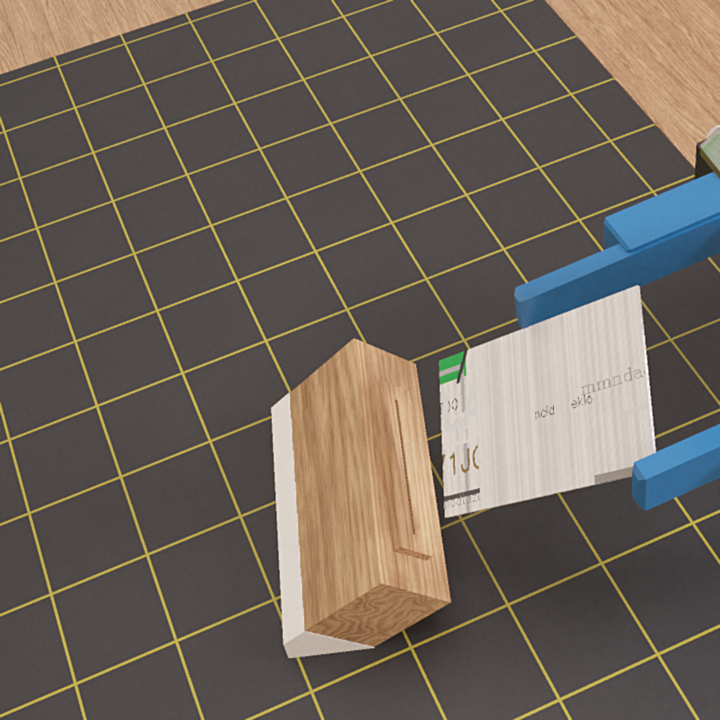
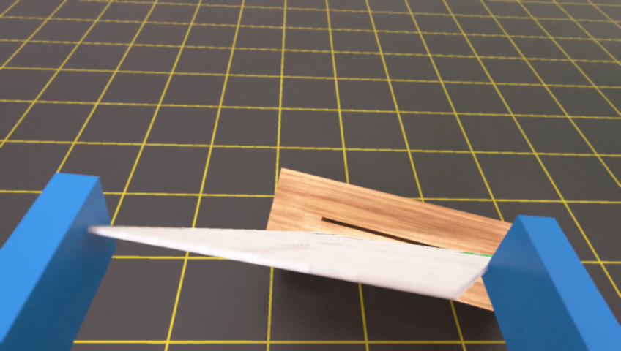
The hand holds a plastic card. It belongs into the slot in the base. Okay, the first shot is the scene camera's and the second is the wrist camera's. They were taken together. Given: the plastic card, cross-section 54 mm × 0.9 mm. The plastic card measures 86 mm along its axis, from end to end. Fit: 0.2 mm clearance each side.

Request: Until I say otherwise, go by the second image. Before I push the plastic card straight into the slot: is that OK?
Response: No. Tilt the plastic card's rear end 16.9° to the right and 4.6° toward the bottom of the picture, pivoting on its tip. Roll it 8.4° clockwise, as seen from its rear end. Then slide it straight in.
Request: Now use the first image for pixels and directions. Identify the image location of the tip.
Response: (442, 437)
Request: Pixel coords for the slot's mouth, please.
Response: (405, 464)
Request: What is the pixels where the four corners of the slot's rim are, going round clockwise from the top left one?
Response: (395, 401), (398, 402), (415, 531), (412, 530)
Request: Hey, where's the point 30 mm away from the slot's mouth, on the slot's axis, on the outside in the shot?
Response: (463, 422)
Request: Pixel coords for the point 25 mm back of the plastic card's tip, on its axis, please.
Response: (494, 421)
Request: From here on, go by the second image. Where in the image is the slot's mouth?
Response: (397, 238)
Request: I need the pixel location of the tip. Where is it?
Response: (400, 244)
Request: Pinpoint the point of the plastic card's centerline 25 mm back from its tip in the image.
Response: (375, 245)
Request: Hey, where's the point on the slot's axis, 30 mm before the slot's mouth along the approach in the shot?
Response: (402, 248)
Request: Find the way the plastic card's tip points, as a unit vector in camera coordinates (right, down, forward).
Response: [0.44, 0.13, 0.89]
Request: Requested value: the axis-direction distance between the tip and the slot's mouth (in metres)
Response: 0.0196
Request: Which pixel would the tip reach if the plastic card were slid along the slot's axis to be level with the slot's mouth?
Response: (397, 238)
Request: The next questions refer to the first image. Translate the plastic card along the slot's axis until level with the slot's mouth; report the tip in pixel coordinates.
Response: (405, 464)
